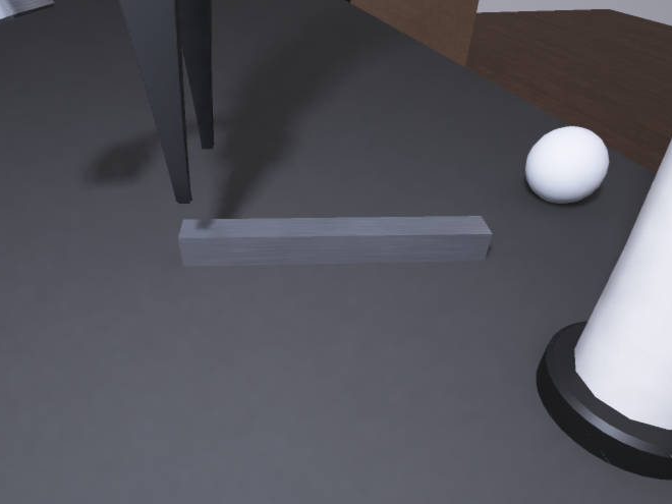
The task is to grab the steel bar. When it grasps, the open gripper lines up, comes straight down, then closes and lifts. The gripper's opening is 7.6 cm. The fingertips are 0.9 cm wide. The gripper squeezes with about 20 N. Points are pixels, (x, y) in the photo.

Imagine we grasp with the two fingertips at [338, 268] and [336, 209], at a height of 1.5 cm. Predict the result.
It's held firmly, and lifts cleanly.
